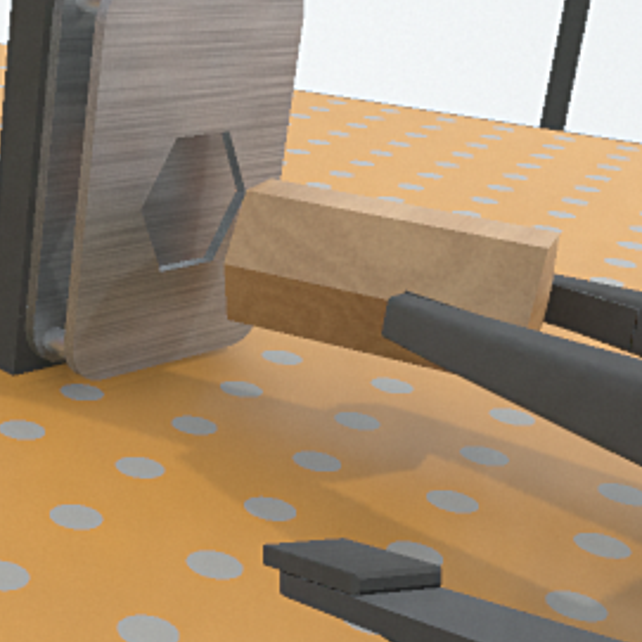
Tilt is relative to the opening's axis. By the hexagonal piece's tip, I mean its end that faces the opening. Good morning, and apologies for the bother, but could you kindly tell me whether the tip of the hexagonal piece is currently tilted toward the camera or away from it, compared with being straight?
Toward

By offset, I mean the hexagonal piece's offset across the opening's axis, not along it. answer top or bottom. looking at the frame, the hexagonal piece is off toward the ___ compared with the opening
bottom

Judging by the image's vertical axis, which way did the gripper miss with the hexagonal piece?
Down

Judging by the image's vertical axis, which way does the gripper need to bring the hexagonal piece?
Up

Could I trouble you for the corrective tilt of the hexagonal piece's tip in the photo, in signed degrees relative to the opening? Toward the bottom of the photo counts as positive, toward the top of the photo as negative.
-6°

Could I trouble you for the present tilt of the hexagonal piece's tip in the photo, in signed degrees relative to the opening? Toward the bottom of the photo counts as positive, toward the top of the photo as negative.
+6°

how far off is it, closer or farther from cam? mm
farther, 6.7 mm

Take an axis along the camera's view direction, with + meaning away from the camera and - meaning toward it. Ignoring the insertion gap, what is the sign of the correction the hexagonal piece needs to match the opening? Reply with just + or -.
-
